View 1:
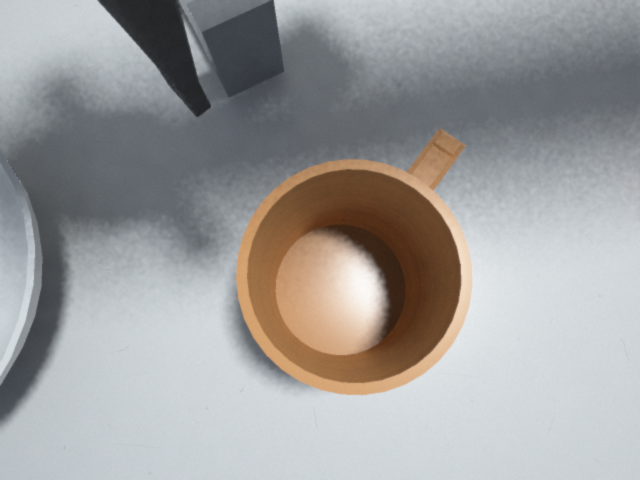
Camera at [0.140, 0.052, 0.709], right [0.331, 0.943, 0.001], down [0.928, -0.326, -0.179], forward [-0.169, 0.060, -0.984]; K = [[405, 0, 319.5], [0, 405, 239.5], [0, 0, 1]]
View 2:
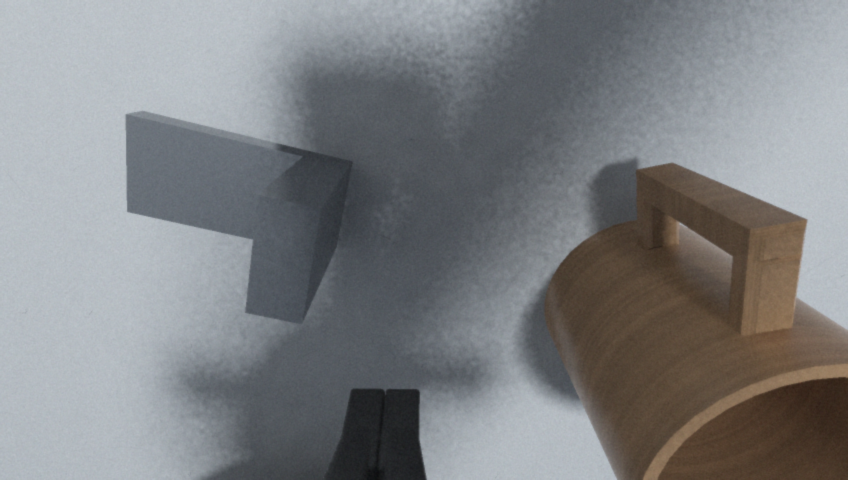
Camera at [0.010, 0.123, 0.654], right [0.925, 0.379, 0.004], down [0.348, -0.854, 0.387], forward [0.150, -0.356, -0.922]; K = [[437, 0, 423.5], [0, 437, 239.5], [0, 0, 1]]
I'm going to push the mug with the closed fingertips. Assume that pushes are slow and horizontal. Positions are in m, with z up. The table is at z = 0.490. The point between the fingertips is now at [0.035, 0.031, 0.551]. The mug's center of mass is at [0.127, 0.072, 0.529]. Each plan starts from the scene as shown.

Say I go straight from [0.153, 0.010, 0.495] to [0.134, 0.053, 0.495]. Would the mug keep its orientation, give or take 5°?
Yes.

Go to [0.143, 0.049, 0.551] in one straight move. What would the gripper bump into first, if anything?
The mug

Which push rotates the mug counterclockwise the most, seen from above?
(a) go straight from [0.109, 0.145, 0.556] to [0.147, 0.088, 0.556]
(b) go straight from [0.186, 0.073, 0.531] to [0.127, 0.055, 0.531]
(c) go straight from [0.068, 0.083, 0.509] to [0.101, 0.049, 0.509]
(c)

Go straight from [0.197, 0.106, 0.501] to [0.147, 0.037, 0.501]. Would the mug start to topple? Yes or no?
No

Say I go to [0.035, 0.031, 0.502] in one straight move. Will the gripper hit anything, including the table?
No

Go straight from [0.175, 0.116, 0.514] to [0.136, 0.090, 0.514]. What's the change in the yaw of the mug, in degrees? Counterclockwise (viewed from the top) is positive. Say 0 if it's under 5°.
12

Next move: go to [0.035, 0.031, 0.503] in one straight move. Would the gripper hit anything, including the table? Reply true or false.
false

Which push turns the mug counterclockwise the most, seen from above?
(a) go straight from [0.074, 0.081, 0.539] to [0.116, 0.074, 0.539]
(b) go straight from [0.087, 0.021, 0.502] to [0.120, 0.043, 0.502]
(b)

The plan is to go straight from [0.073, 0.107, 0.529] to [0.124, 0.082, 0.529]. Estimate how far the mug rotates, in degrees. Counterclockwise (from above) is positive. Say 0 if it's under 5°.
-27
